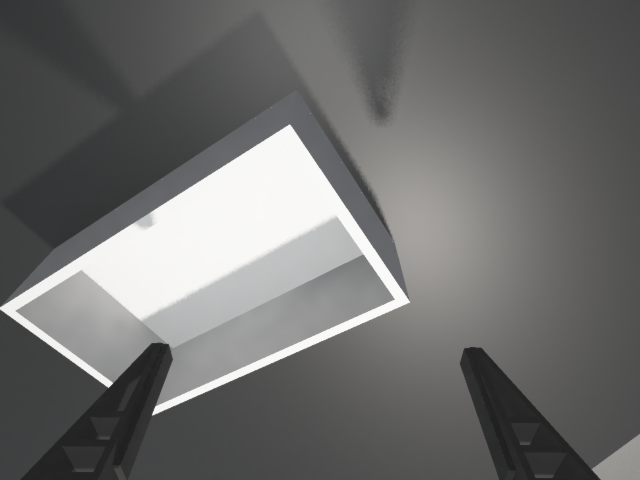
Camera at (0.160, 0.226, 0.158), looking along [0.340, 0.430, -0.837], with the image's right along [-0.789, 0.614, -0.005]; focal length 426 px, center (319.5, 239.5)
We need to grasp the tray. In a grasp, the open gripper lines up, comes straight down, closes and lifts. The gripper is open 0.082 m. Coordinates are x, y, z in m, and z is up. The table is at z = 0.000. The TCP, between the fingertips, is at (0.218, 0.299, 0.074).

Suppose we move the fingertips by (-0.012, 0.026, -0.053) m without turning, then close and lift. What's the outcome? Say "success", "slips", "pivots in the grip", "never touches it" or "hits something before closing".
success

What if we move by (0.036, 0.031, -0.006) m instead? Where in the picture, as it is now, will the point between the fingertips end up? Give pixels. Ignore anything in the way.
(290, 432)

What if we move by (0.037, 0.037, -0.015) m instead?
(300, 416)

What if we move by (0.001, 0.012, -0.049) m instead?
(333, 275)

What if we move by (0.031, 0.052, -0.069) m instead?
(334, 329)
